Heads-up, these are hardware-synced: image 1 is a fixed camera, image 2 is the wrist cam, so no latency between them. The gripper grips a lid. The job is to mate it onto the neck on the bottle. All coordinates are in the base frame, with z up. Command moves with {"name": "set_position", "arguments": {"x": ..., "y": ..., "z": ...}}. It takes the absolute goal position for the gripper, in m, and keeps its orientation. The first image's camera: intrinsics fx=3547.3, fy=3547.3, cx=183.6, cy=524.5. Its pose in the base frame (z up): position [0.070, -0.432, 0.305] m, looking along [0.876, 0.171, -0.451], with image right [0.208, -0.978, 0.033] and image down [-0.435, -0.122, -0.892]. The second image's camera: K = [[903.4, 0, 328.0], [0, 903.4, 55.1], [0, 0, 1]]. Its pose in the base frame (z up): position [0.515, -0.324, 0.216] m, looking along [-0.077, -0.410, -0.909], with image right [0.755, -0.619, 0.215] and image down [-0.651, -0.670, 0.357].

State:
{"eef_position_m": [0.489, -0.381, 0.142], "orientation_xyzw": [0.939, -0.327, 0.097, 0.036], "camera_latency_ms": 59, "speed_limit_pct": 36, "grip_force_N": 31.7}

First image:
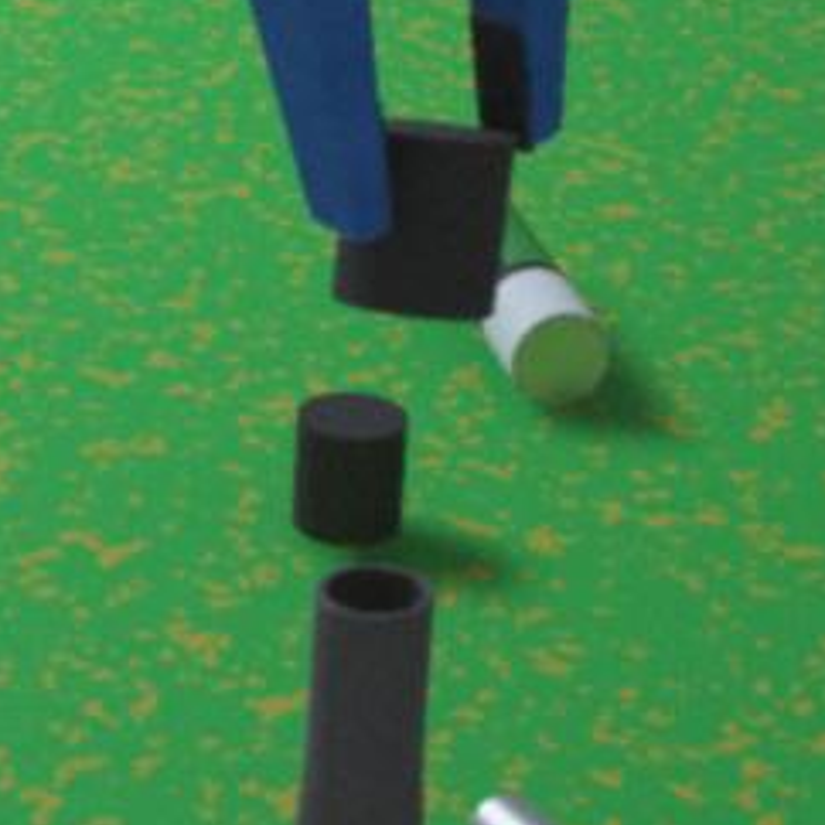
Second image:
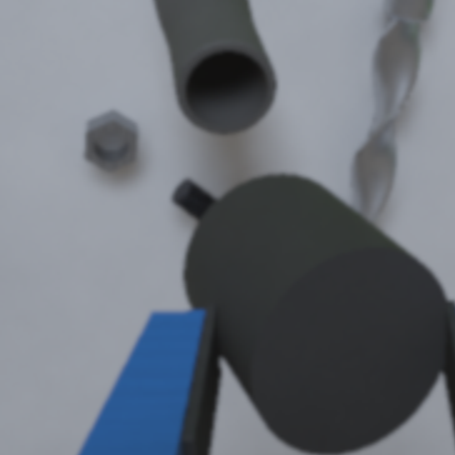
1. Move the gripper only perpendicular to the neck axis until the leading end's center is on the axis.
{"name": "set_position", "arguments": {"x": 0.491, "y": -0.378, "z": 0.142}}
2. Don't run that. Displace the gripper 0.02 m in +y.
{"name": "set_position", "arguments": {"x": 0.489, "y": -0.361, "z": 0.142}}
